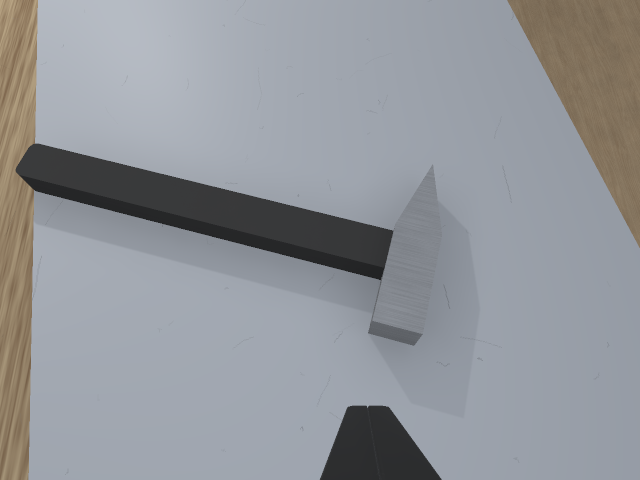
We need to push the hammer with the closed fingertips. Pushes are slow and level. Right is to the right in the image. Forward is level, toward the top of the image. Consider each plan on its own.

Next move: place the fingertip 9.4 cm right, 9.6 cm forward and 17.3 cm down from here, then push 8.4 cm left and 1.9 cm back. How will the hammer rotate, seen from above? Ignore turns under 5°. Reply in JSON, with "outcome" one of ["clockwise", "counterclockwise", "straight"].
{"outcome": "clockwise"}

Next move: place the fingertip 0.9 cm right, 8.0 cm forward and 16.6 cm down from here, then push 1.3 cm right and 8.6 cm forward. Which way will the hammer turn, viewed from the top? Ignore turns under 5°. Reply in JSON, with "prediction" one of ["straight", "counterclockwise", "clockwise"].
{"prediction": "clockwise"}

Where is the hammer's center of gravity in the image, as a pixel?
(380, 257)

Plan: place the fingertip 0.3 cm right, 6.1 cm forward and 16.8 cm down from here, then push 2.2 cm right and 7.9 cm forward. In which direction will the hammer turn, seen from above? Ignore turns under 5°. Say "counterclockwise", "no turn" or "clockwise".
clockwise

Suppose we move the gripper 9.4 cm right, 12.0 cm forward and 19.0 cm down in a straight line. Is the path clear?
No.

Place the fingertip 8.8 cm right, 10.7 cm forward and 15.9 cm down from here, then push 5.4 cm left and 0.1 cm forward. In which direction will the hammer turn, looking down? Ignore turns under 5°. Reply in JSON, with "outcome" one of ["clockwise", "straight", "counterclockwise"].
{"outcome": "straight"}

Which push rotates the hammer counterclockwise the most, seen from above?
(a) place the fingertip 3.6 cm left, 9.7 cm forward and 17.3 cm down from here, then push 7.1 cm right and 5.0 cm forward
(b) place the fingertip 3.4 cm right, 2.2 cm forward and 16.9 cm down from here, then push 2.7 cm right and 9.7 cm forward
(b)

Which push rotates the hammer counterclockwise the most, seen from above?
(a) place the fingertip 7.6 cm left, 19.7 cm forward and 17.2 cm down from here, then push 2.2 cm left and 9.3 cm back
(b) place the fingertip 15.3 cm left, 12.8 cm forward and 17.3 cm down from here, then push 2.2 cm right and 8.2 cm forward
(a)
